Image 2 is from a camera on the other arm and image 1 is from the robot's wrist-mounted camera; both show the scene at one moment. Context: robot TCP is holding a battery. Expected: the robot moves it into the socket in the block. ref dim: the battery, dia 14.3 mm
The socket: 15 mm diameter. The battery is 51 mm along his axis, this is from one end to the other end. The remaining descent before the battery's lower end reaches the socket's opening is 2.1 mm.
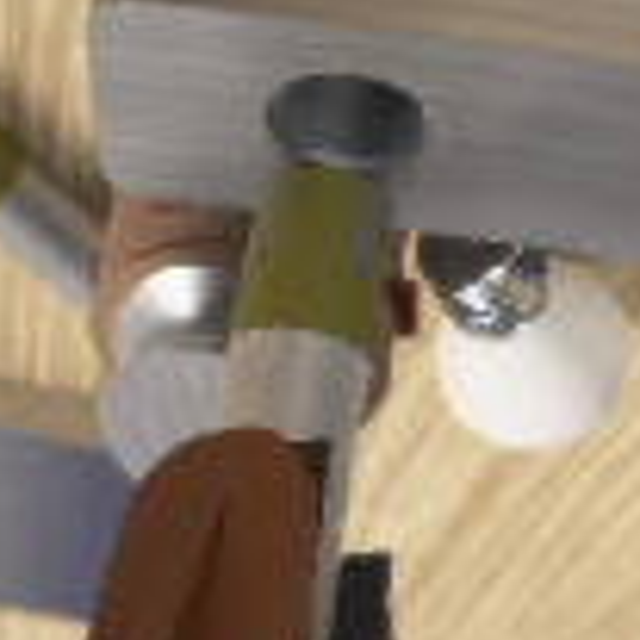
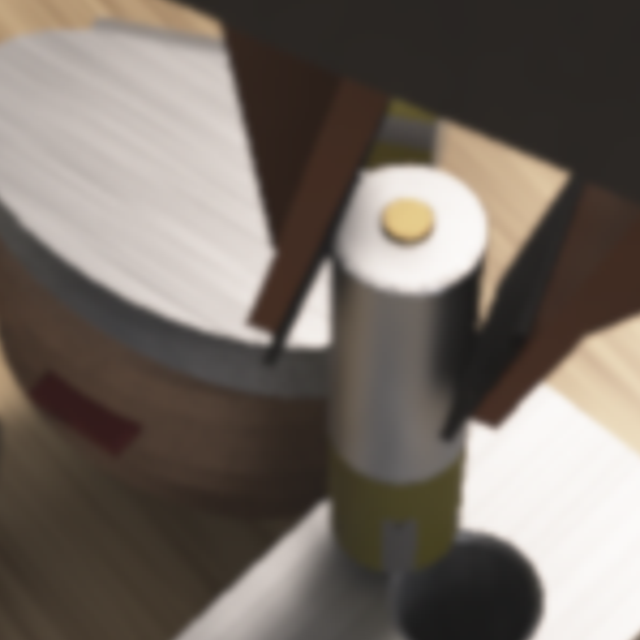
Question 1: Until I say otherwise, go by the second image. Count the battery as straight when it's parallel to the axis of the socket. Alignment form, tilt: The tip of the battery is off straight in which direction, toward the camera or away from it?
The tip is off straight by 2° toward the camera.
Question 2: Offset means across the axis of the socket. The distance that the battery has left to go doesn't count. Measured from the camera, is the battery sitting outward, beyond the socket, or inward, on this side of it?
Outward
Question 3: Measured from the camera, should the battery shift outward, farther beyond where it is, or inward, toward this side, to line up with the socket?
Inward
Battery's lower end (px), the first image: [326, 199]
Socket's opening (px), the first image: [348, 124]
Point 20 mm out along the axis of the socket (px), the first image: [321, 301]
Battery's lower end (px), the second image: [394, 517]
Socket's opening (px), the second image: [466, 598]
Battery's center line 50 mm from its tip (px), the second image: [407, 226]
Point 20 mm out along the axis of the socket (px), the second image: [475, 507]
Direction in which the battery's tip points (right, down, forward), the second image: [0.03, 0.47, 0.88]
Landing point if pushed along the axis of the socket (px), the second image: [394, 526]
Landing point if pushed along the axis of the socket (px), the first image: [329, 183]
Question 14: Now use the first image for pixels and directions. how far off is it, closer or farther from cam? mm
farther, 11.5 mm
